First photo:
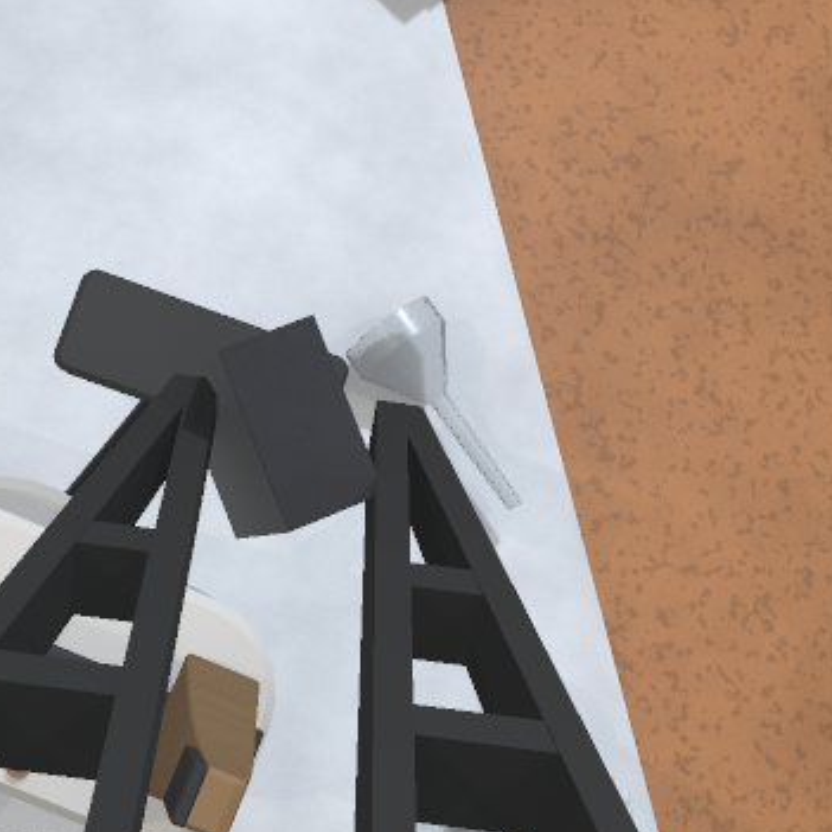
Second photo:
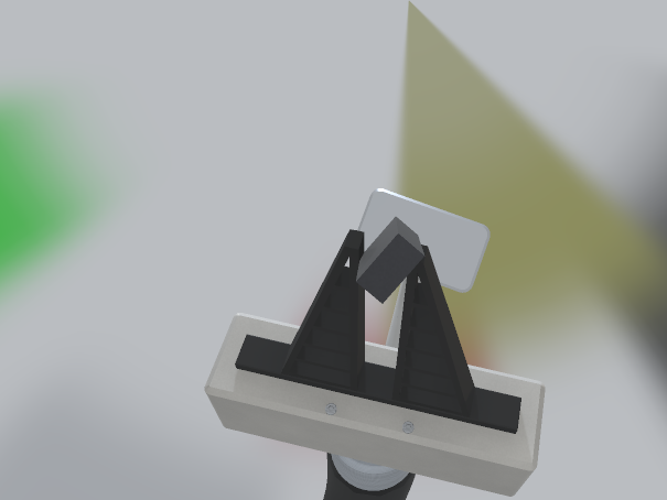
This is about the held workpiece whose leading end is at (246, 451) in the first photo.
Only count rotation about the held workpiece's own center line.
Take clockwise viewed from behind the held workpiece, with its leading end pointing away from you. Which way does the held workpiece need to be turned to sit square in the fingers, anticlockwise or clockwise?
clockwise
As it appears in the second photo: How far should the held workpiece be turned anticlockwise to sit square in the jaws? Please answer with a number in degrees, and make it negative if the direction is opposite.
29
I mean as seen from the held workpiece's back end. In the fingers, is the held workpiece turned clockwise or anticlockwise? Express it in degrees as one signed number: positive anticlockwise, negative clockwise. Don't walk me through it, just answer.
29
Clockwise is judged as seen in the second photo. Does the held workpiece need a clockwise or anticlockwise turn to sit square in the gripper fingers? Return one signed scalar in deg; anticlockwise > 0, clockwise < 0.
29
